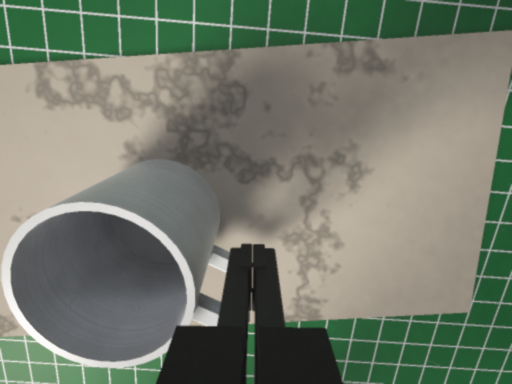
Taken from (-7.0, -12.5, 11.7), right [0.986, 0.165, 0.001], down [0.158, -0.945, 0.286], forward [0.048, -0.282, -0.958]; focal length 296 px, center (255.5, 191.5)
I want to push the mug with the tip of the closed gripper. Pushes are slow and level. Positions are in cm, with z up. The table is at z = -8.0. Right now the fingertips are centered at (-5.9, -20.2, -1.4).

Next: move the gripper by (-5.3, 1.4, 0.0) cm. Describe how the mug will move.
It slides, and turns counterclockwise by about 30° (seen from above).

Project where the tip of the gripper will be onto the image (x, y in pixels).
(148, 221)

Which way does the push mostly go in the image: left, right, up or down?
left

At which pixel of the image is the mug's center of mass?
(154, 242)
